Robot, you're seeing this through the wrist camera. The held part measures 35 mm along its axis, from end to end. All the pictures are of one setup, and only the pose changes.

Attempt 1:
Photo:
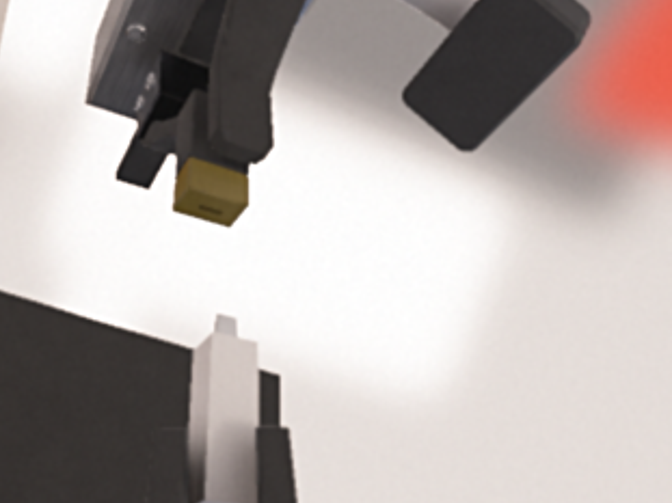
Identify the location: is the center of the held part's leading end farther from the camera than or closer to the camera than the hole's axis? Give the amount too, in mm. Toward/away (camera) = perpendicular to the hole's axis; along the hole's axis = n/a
farther, 4.0 mm
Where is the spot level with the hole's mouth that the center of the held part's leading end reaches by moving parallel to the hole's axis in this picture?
(229, 222)

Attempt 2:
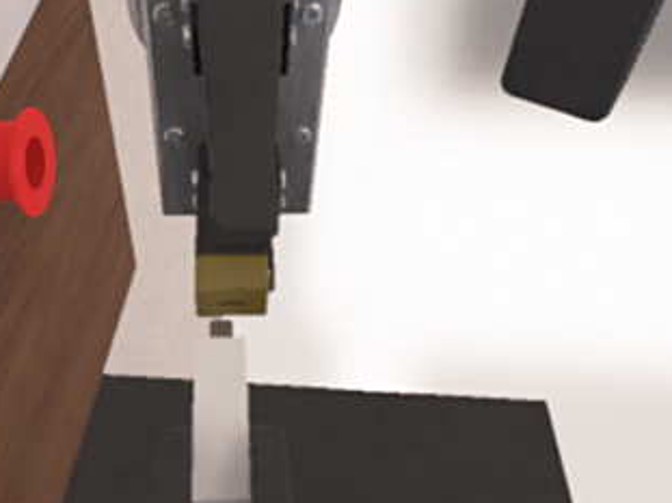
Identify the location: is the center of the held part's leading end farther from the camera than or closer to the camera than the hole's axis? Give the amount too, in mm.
farther, 5.4 mm
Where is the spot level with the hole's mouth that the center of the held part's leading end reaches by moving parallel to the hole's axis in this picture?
(221, 320)

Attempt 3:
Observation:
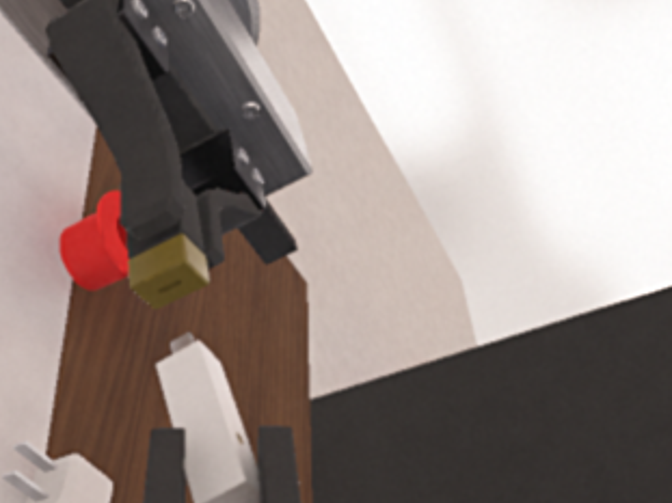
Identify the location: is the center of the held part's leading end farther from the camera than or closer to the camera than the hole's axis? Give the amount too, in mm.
farther, 1.6 mm
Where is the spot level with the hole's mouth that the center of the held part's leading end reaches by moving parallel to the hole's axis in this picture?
(175, 291)

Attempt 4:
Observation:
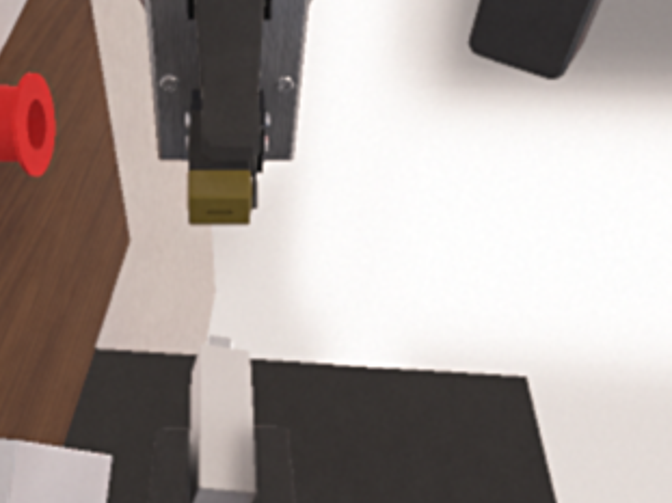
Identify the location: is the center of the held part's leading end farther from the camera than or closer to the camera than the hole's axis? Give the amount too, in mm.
farther, 4.6 mm
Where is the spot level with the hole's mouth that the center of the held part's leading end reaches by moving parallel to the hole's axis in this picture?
(219, 226)
